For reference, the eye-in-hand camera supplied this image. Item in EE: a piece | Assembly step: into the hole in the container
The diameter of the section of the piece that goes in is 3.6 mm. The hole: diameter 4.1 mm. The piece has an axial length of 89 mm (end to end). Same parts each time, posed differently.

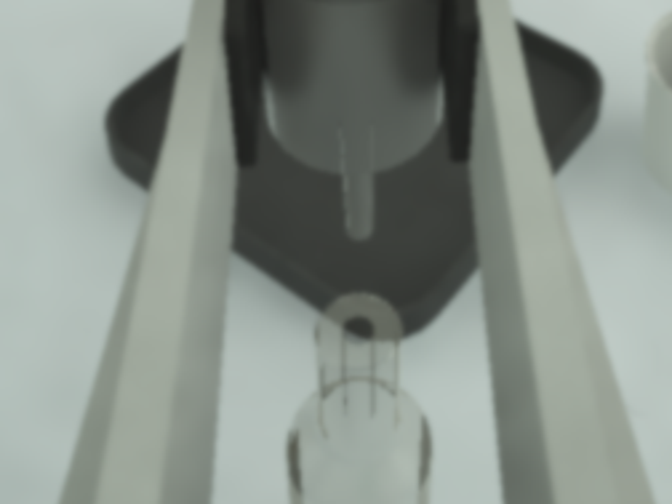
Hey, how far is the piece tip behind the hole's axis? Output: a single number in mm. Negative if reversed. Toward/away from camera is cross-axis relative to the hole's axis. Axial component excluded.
2.8

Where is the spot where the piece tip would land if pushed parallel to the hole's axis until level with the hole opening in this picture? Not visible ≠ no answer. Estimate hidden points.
(360, 310)

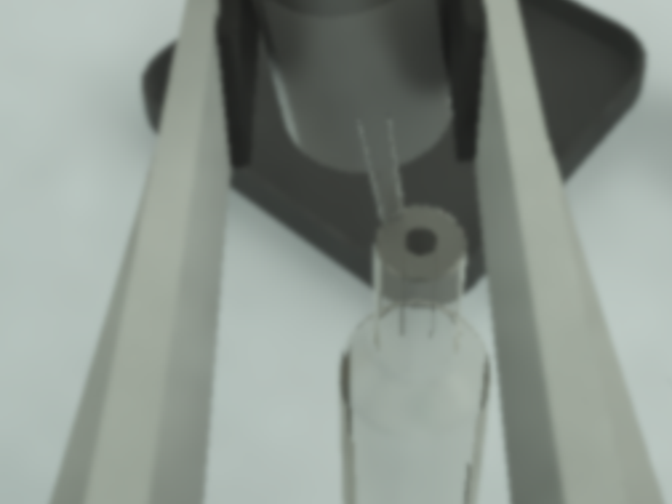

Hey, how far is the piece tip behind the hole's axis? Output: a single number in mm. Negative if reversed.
2.5

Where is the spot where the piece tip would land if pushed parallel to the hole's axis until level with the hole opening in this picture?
(391, 223)

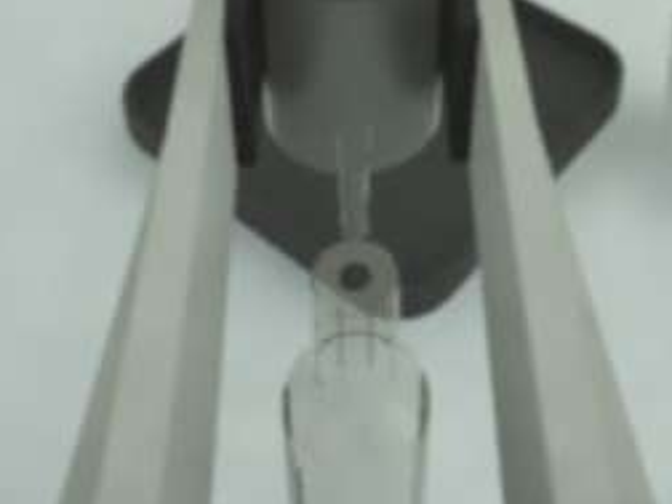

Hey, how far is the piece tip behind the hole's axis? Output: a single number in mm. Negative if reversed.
0.0

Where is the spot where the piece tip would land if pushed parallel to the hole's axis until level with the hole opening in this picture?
(354, 276)

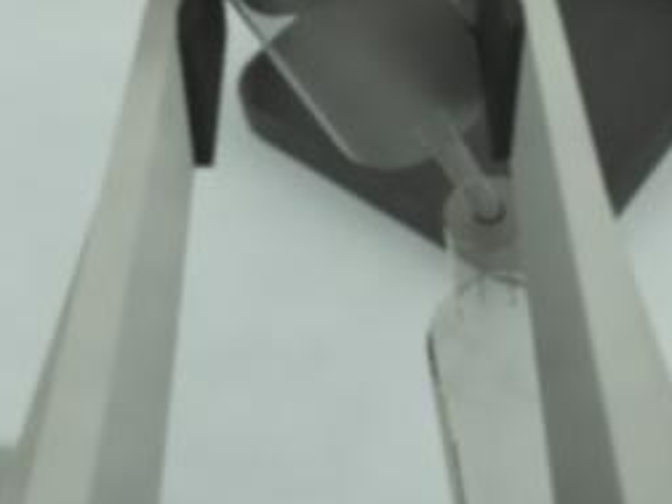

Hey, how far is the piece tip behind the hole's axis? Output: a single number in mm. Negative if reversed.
-1.4

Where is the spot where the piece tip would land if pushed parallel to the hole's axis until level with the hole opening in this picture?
(490, 220)

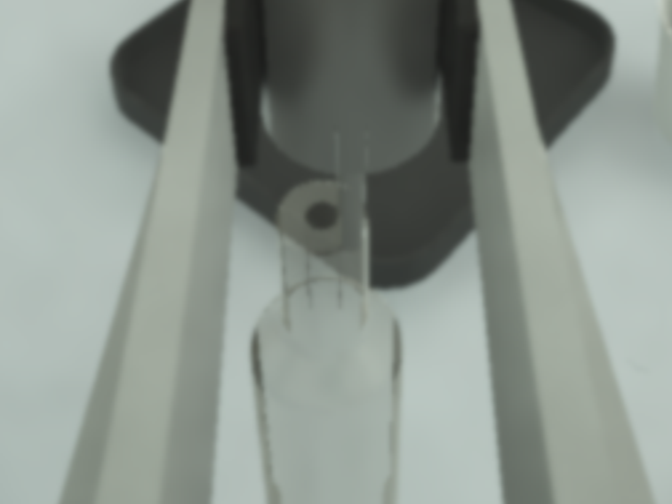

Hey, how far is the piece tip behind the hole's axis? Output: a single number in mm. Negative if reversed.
-4.2

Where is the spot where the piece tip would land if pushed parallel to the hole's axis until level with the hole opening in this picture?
(351, 243)

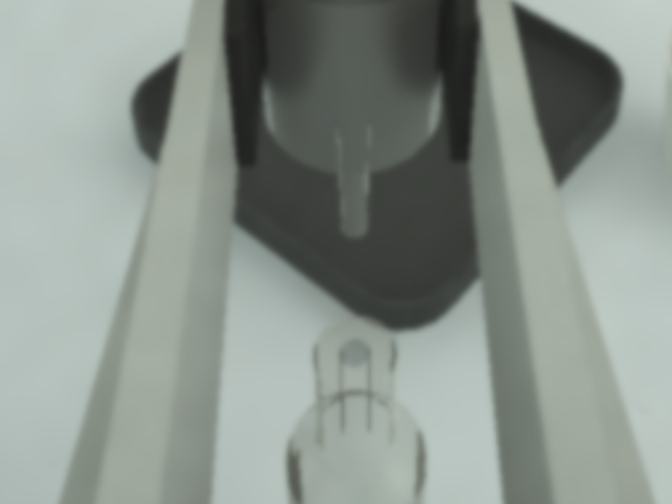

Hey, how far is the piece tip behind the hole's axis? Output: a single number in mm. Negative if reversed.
2.3

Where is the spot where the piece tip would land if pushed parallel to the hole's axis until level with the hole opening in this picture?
(355, 336)

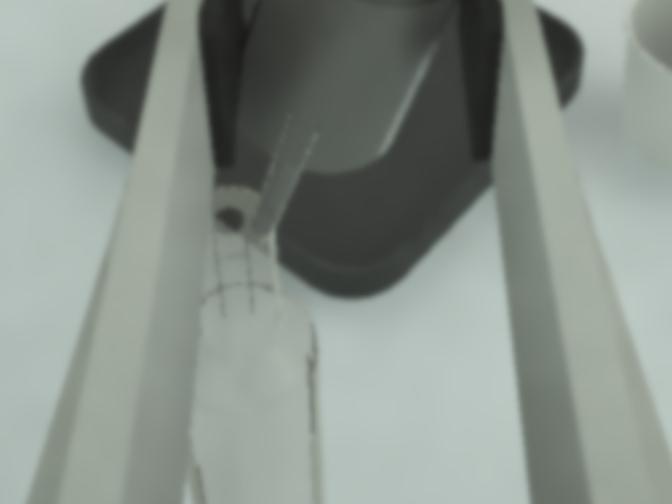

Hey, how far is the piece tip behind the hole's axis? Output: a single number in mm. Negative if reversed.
-5.3

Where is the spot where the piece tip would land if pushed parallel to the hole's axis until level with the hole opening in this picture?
(264, 251)

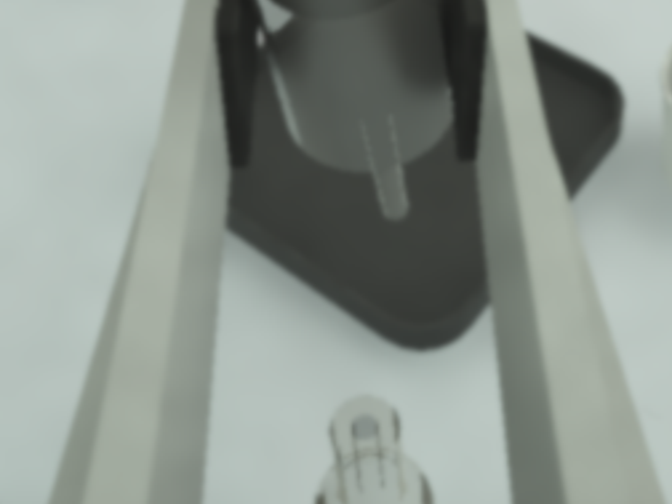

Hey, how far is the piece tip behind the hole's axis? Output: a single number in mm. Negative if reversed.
-2.9

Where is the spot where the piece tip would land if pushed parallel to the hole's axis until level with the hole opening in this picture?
(409, 440)
